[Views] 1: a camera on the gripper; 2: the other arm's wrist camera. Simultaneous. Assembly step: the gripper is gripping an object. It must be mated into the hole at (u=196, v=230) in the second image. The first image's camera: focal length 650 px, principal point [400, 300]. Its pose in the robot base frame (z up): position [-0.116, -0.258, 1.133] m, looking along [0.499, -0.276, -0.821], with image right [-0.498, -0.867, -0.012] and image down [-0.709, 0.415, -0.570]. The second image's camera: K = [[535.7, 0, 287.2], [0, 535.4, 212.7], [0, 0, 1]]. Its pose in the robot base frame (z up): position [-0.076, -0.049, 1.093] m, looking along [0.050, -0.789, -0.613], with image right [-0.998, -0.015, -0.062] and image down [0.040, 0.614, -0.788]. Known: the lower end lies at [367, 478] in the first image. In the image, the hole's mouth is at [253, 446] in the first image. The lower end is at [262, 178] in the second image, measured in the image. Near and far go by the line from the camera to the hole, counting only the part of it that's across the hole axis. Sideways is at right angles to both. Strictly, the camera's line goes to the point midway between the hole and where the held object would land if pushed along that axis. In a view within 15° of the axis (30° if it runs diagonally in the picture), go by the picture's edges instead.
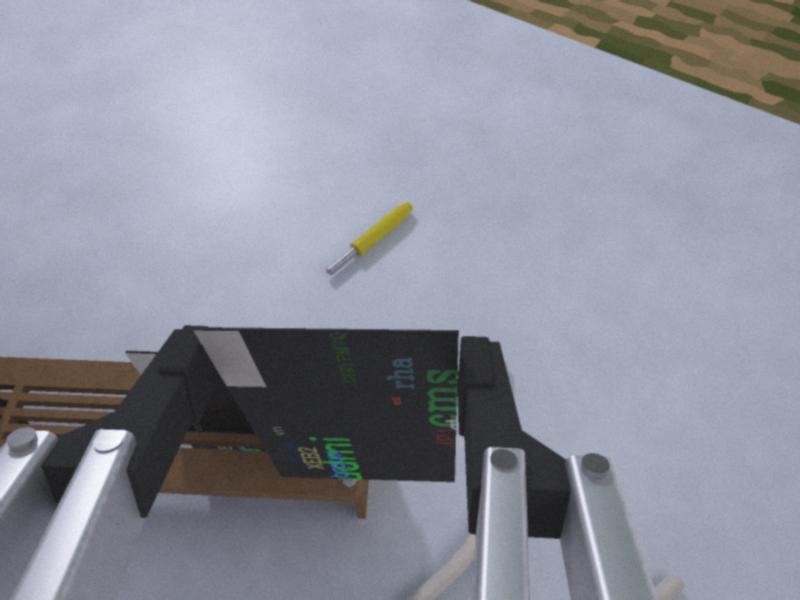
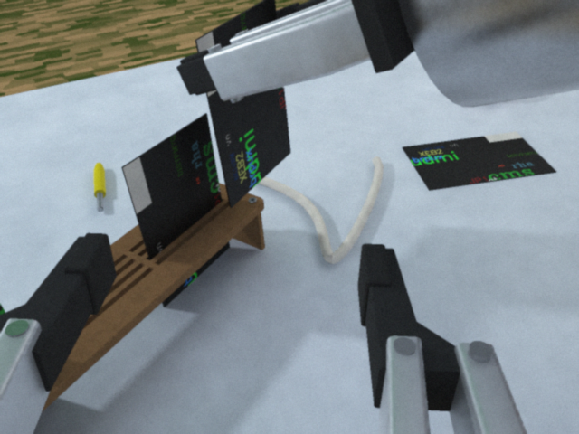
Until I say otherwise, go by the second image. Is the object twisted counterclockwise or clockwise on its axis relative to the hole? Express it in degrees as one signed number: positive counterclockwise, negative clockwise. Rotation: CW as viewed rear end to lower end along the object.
0
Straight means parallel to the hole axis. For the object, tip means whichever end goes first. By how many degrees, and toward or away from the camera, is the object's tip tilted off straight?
2 degrees, away from the camera.
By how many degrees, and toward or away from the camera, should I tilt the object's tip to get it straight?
2 degrees, toward the camera.
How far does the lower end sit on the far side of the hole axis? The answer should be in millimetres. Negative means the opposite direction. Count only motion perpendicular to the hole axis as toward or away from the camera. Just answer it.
19.9
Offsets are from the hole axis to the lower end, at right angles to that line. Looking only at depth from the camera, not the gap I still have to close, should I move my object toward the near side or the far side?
Toward the near side.
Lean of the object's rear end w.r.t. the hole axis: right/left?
left
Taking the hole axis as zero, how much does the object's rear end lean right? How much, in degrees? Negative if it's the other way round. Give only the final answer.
-2
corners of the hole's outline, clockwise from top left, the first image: [173, 439], [336, 446], [335, 454], [170, 447]
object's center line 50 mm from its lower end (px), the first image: [346, 408]
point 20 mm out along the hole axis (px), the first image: [240, 422]
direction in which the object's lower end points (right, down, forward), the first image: [0.06, 0.57, 0.82]
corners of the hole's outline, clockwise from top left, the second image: [154, 263], [228, 200], [233, 202], [158, 265]
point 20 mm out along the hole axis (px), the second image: [189, 198]
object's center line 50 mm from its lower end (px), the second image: [249, 92]
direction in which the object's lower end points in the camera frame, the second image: [0.09, 0.76, 0.64]
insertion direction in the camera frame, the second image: [0.06, 0.79, 0.61]
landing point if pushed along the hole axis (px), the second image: [264, 196]
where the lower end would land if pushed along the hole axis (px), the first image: [369, 490]
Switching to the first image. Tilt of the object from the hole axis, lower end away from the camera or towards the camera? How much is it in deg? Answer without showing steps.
towards, 1 deg
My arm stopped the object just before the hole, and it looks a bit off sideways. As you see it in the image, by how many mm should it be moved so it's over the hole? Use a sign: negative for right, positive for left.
+30.7 mm
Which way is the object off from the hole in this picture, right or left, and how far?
Right, 30.7 mm
